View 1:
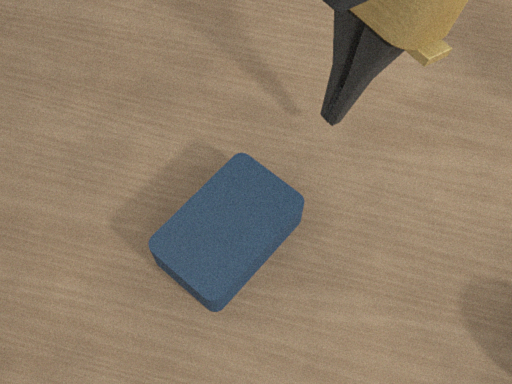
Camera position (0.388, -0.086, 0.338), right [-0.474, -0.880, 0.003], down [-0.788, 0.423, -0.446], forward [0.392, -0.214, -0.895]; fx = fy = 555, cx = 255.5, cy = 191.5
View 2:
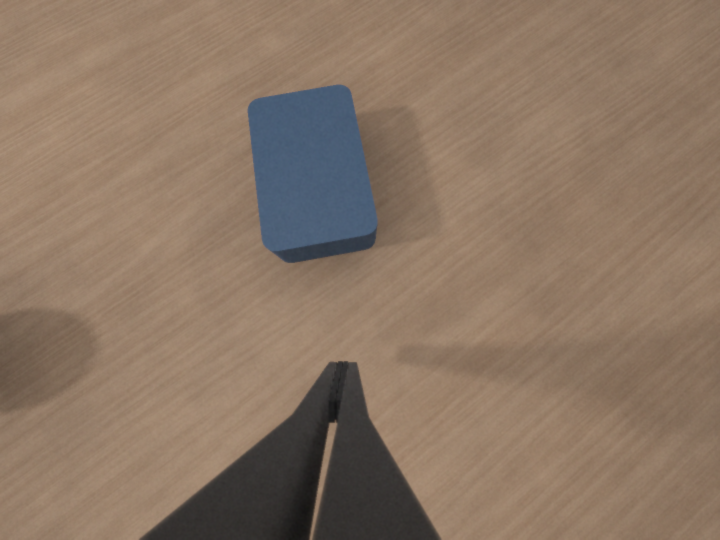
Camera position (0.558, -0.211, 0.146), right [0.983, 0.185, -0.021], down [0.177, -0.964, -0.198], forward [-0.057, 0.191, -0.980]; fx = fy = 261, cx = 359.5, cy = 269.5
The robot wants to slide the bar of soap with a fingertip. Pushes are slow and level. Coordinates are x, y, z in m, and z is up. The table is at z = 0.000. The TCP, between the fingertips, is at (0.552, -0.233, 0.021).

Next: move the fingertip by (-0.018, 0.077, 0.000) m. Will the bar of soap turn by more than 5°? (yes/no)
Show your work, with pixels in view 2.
The push goes from (343, 369) to (338, 206).
In view 2, it goes mostly up.
The center of mass is at (314, 176). Projected to the push's height, it's at (310, 167).
The push's line passes right of the center of mass.
Pushing up, right of the center of mass, turns it counterclockwise.
Answer: yes

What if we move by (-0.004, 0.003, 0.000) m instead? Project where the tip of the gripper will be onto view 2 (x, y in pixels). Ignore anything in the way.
(335, 361)

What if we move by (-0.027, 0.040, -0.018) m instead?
(312, 278)

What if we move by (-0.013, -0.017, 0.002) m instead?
(305, 404)
